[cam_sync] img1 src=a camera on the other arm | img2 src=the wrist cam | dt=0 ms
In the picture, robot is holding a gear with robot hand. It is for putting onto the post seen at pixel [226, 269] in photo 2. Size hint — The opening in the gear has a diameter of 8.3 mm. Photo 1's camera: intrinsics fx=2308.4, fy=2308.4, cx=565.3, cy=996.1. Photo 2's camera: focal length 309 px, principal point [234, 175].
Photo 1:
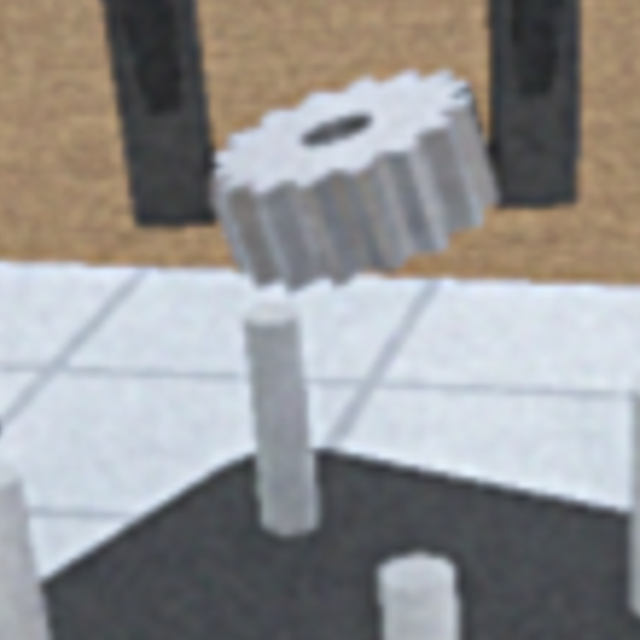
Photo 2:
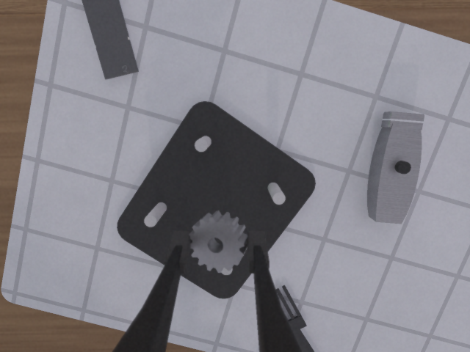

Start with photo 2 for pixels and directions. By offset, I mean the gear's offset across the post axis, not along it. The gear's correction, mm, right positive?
4.2 mm

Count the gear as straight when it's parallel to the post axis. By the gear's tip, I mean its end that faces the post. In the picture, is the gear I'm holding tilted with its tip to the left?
No

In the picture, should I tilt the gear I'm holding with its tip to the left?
Yes

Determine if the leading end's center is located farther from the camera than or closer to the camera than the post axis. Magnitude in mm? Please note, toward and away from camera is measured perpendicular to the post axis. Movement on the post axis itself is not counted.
31.8 mm closer

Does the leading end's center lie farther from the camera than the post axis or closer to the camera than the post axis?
closer

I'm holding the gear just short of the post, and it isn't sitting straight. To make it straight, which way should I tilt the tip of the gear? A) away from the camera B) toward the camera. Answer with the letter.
A

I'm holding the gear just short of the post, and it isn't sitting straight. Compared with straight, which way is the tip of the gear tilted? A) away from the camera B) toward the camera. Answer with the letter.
B
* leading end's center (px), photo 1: [369, 228]
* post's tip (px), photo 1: [417, 572]
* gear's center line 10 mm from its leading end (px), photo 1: [339, 137]
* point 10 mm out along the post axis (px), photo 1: [411, 481]
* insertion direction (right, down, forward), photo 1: [0.02, 0.81, 0.59]
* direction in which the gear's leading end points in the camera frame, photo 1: [0.26, 0.75, 0.61]
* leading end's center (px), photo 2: [221, 237]
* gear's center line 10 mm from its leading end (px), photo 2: [215, 244]
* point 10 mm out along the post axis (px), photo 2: [225, 277]
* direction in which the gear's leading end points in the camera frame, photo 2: [0.25, -0.20, 0.95]
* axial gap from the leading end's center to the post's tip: 25.2 mm
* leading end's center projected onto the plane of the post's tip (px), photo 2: [223, 221]
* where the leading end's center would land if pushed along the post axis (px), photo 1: [384, 450]
